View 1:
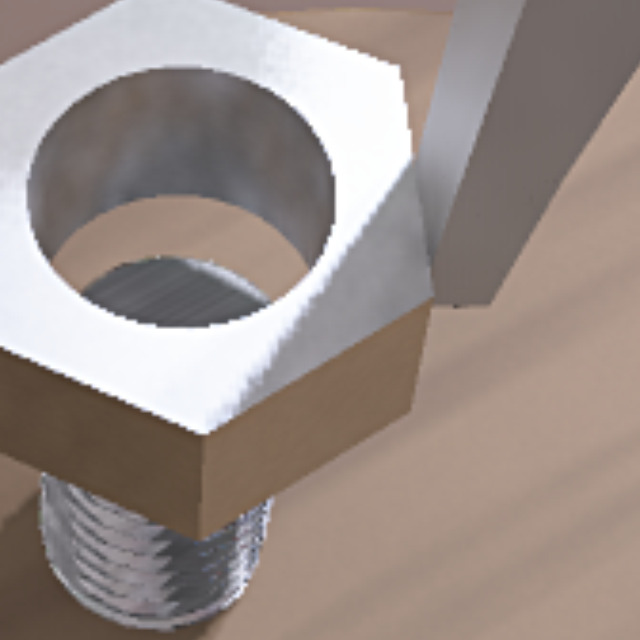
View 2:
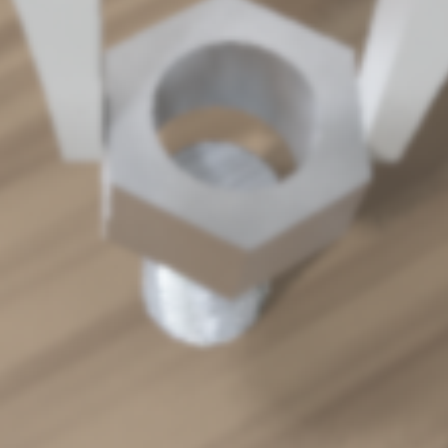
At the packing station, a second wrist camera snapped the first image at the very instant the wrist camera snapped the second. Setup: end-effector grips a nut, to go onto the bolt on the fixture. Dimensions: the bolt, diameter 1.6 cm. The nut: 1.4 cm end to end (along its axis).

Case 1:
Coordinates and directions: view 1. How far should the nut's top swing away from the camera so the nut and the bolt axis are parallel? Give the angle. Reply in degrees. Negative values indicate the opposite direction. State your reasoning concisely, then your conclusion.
Bottom at x=178, y=316
10 mm back along its center line: x=180, y=227
If it were straight, that would be at x=190, y=231
The difference has a component of 2.3 px away from the camera
At about 15.41 px/mm, that's 2.3 / 15.41 = 0.1 mm
Its top leans asin(0.1 / 10) = 1° that way, so its bottom points towards the camera
Answer: -1

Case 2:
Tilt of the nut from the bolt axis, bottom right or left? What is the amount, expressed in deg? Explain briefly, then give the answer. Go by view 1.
Bottom at x=178, y=316
10 mm back along its center line: x=180, y=227
If it were straight, that would be at x=190, y=231
The difference has a component of 9.9 px left
At about 17.94 px/mm, that's 9.9 / 17.94 = 0.6 mm
Its top leans asin(0.6 / 10) = 3° that way, so its bottom points right
Answer: 3 degrees right

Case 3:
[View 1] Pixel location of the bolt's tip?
x=175, y=360

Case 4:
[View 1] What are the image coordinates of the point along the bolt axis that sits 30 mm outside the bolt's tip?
x=213, y=90

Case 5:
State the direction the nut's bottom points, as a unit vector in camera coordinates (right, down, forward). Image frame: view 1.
[0.05, 0.52, 0.85]

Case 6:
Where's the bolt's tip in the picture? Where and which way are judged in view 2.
x=216, y=199

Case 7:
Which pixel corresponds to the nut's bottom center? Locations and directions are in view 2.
x=221, y=175

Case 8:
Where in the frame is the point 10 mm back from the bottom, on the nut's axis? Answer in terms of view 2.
x=232, y=131

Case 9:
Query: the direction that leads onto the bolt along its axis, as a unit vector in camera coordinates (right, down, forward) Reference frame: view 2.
[0.00, 0.50, 0.87]

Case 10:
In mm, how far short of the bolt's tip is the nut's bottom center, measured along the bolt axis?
5.8 mm

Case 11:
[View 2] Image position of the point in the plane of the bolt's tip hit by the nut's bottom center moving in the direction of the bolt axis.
x=218, y=199

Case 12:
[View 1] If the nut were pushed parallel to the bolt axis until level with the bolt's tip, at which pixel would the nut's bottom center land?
x=171, y=360
